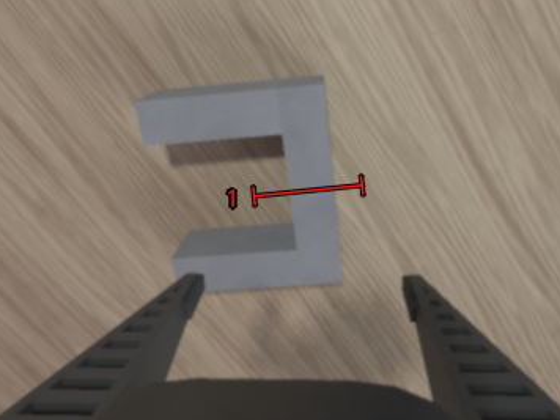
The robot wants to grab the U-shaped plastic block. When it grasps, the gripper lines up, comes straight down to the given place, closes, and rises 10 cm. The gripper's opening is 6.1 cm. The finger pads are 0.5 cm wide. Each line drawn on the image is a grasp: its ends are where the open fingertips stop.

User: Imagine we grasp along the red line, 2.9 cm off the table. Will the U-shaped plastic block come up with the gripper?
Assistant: Yes.
